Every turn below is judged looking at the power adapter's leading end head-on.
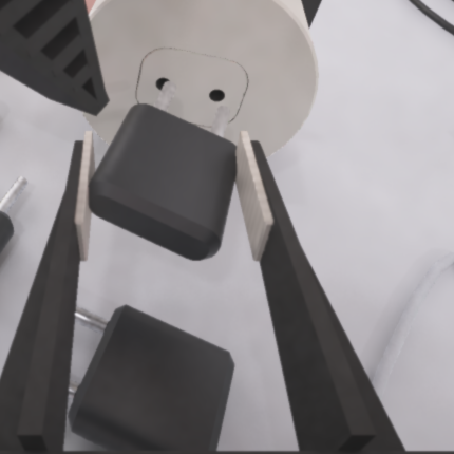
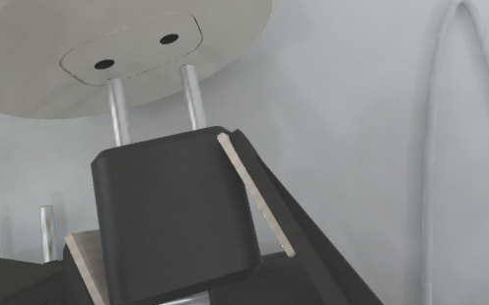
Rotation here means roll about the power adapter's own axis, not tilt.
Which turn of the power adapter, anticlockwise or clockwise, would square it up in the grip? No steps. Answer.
clockwise
